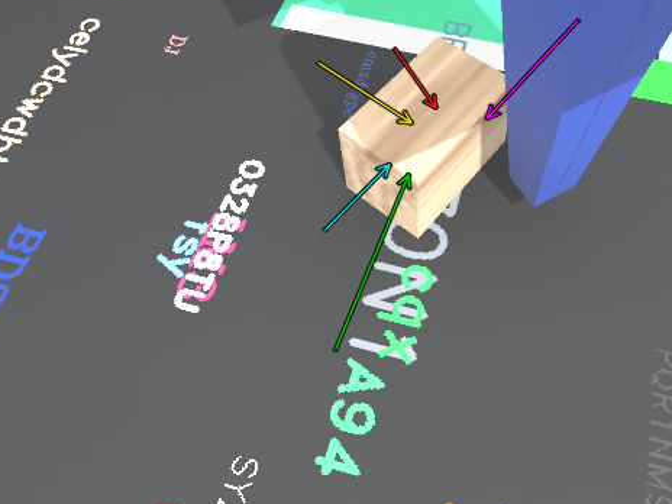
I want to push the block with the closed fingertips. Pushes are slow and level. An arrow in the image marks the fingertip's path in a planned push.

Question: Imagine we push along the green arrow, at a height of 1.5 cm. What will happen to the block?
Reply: It slides along with almost no turn.
